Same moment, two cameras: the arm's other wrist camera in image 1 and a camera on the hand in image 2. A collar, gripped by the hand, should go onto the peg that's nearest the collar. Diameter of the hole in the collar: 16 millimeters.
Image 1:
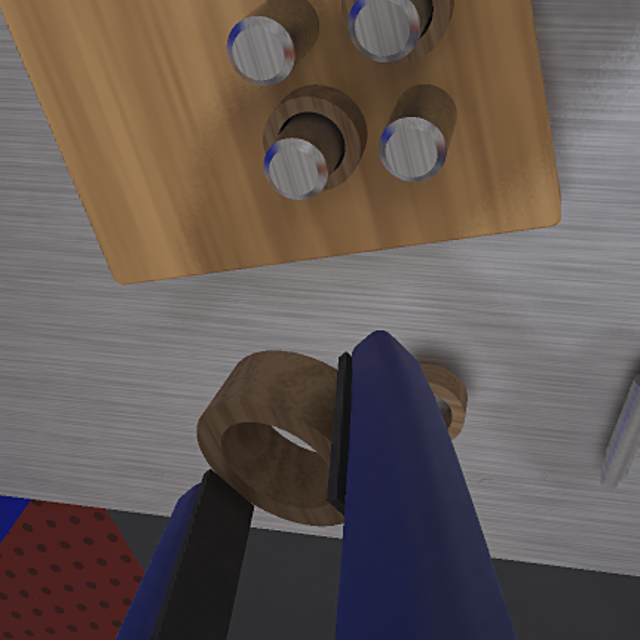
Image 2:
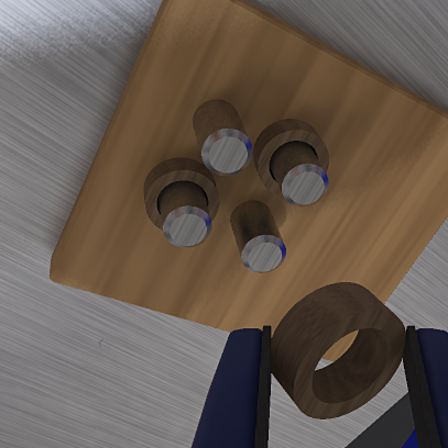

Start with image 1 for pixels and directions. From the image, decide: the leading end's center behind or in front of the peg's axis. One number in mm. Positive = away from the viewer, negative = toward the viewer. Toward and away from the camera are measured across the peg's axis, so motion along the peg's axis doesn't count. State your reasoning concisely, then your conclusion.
Image 1: leading end at [308, 413], peg at [411, 153]
Image 2: leading end at [323, 335], peg at [228, 155]
Let g be the gap along the axis, d the offset away from image 1's camera, and s the offset to the right in image 1
s ≈ -0.5 mm
In image 1 it looks 36.7 mm out along the axis: 0.39 g + 0.92 d = 36.7
In image 2 it looks 35.7 mm out along the axis: 0.44 g - 0.2 d - 0.87 s = 35.7
Solving: g = 82.4 mm, d = 5.0 mm
Answer: 5.0
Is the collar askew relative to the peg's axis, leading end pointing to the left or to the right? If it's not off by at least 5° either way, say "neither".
right
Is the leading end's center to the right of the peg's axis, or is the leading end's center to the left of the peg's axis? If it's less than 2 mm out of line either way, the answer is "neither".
neither
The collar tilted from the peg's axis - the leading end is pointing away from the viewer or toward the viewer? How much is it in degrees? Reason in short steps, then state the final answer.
Leading end at [308, 413]
10 mm back along its center line: [275, 471]
If it were straight, that would be at [289, 463]
The difference has a component of 14.7 px away from the viewer
At about 5.92 px/mm, that's 14.7 / 5.92 = 2.5 mm
Its back end leans asin(2.5 / 10) = 14° that way, so its leading end points toward the viewer
Answer: 14° toward
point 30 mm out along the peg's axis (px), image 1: [388, 214]
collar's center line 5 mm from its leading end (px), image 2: [338, 352]
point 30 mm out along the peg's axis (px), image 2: [247, 207]
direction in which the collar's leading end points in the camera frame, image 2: [-0.50, -0.51, 0.70]
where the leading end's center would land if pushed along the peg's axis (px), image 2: [245, 147]
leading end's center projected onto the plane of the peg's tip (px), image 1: [400, 173]
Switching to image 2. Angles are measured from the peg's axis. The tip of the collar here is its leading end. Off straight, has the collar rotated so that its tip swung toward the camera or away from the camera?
Toward the camera
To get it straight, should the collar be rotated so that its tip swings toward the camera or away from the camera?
Away from the camera
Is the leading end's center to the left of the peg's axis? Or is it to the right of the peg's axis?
right
